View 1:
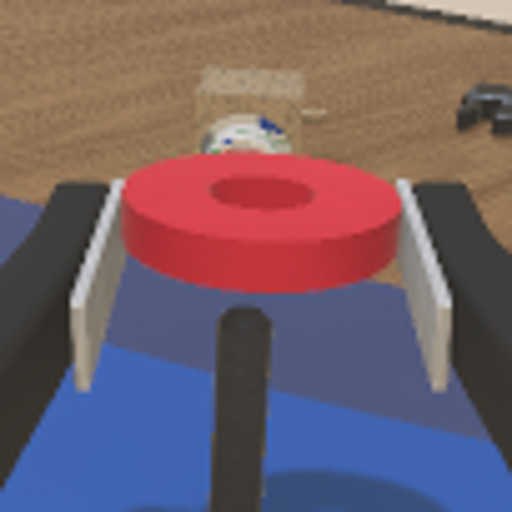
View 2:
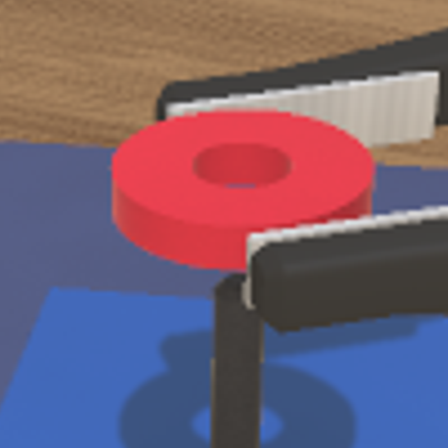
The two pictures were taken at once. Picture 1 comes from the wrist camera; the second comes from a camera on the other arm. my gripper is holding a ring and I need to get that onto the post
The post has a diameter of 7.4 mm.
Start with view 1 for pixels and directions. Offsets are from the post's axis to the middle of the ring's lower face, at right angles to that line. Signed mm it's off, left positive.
-1.3 mm
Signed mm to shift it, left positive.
1.3 mm
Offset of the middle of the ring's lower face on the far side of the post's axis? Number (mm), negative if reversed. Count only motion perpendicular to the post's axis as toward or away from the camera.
-0.3
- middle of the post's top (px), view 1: (245, 313)
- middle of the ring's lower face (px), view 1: (259, 240)
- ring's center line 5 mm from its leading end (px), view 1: (261, 204)
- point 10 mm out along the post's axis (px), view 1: (249, 243)
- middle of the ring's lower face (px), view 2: (240, 208)
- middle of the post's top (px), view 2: (239, 282)
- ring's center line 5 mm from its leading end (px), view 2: (241, 175)
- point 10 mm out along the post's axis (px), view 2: (241, 217)
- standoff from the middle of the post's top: 10.7 mm
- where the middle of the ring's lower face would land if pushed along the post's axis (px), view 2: (239, 277)
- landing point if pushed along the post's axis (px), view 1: (255, 314)
